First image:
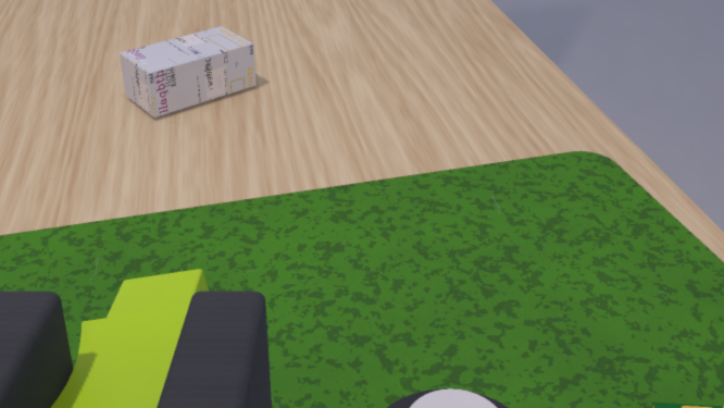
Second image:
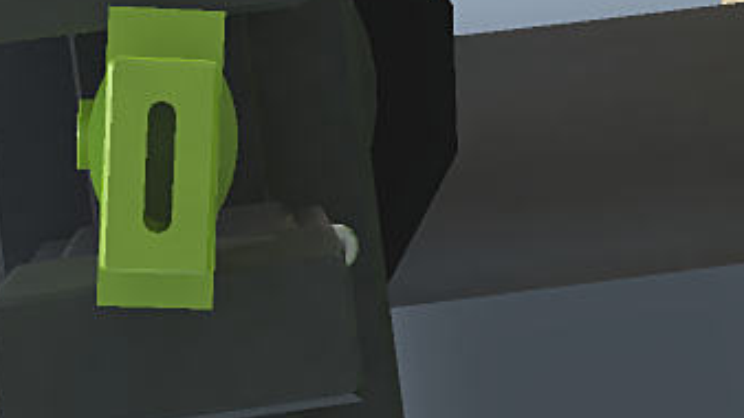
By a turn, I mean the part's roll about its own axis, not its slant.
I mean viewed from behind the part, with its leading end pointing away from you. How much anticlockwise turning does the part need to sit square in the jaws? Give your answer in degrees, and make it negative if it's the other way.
-10
